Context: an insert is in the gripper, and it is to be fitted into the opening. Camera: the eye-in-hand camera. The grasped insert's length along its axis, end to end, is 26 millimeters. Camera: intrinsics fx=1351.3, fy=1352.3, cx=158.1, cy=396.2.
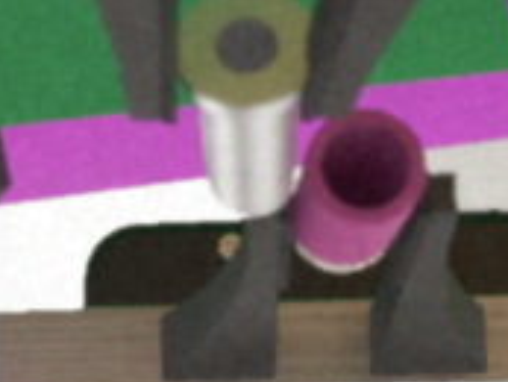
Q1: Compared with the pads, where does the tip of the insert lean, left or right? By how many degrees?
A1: right, 4 degrees

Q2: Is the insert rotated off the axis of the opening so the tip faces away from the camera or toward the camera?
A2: toward

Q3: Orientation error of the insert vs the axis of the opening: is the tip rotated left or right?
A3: right

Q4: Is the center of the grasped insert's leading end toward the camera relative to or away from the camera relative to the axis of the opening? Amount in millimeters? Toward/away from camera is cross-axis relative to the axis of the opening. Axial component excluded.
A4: toward, 6.8 mm

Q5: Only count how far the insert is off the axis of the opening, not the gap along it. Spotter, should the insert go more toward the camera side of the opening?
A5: No

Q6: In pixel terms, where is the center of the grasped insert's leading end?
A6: [251, 176]

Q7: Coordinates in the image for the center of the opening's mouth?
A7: [365, 165]

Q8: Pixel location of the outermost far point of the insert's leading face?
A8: [265, 138]

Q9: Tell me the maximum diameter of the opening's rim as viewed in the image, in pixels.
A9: 91 px

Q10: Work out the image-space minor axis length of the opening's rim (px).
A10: 87 px

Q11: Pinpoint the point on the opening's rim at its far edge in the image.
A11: [379, 124]

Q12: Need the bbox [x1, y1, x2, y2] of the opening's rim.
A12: [320, 122, 411, 209]

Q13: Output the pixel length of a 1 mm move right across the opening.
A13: 8.7

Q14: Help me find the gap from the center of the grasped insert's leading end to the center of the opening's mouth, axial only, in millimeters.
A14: 4.4 mm

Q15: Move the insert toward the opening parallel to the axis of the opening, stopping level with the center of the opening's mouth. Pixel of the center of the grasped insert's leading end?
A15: [248, 187]
